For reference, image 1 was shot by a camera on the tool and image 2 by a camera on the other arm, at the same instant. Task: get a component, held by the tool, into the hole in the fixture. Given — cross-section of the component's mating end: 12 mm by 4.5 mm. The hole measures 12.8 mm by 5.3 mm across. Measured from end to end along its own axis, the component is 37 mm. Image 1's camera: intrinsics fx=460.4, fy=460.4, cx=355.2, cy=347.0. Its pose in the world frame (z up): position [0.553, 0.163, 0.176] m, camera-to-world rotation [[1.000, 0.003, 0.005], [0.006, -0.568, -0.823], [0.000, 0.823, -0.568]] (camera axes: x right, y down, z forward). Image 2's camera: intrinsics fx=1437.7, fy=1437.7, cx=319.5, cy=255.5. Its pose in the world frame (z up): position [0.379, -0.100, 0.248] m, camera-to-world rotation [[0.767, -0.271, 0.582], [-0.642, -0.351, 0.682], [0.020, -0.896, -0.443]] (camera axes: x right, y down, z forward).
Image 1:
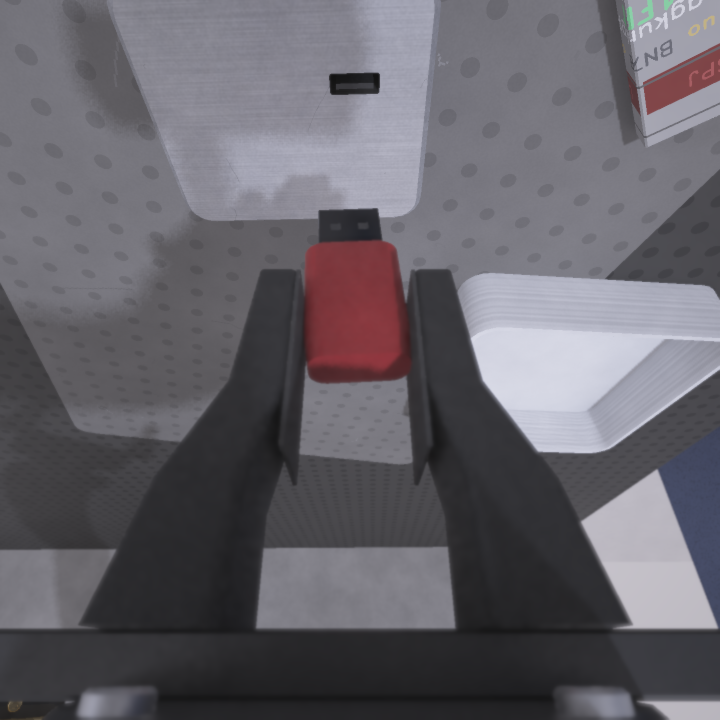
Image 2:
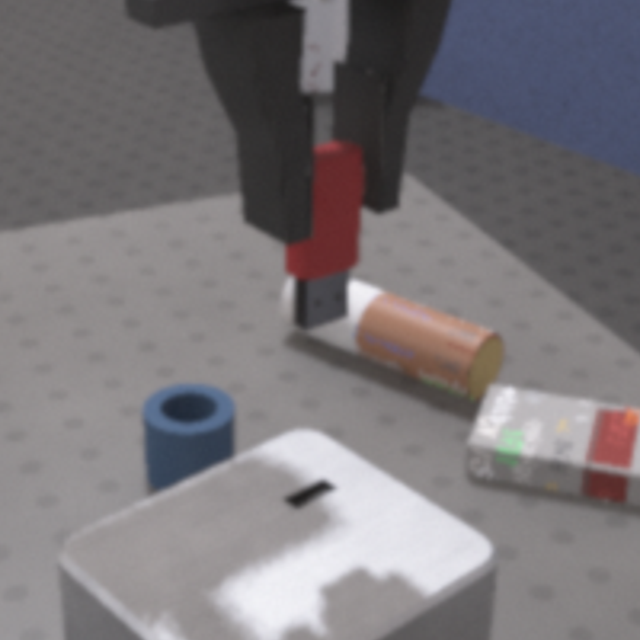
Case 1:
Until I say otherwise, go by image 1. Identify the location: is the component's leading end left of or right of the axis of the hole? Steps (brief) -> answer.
Tip at x=348, y=217, hole at x=354, y=83
Gap along the axis ≈ 46.8 mm
Pushed straight in, it lands at x=350, y=98
Its miss has a component of 4.5 px left
Scale that way ≈ 3.89 px/mm
Offset = 4.5 / 3.89 = 1.2 mm
So: left

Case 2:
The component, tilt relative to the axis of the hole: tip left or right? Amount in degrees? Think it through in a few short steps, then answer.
Tip at x=348, y=217
30 mm back along its center line: x=356, y=331
If it were straight, that would be at x=346, y=337
The difference has a component of 9.9 px right
At about 6.09 px/mm, that's 9.9 / 6.09 = 1.6 mm
Its back end leans asin(1.6 / 30) = 3° that way, so its tip points left
So: left, 3 degrees

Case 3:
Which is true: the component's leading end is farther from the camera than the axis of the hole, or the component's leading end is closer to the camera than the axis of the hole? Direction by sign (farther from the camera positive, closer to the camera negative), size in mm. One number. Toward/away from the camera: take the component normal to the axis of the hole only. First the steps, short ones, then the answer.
Image 1: tip at x=348, y=217, hole at x=354, y=83
Image 2: tip at x=320, y=321, hole at x=310, y=493
Let g be the gap along the axis, d the offset away from image 1's camera, and s the offset to the right in image 1
s ≈ -1.2 mm
In image 1 it looks 23.5 mm out along the axis: 0.43 g + 0.9 d + 0.01 s = 23.5
In image 2 it looks 35.9 mm out along the axis: 0.81 g - 0.45 d + 0.37 s = 35.9
Solving: g = 46.9 mm, d = 3.7 mm
So: 3.7

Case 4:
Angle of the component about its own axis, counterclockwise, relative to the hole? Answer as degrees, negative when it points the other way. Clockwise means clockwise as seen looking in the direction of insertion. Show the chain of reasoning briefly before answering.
Across its tip, its midline runs from x=318, y=218 to x=377, y=216
Matched to the hole, that would run from x=318, y=219 to x=377, y=216
So it's rolled about 2° clockwise
So: -2

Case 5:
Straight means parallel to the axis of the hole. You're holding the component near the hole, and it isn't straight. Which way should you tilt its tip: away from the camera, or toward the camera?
toward

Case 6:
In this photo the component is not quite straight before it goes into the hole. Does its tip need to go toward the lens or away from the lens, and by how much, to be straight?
Toward the lens, 3°
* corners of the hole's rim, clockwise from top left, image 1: x=328, y=73, x=379, y=72, x=379, y=93, x=330, y=95
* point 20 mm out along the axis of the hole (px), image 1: x=354, y=127
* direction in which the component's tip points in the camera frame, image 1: [-0.05, -0.79, 0.61]
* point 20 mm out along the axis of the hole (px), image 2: x=311, y=419
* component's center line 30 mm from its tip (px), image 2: x=324, y=186
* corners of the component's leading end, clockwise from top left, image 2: x=291, y=324, x=335, y=310, x=349, y=317, x=305, y=332
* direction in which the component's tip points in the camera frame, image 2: [-0.03, 0.93, 0.37]
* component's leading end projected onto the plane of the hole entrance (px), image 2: x=316, y=503
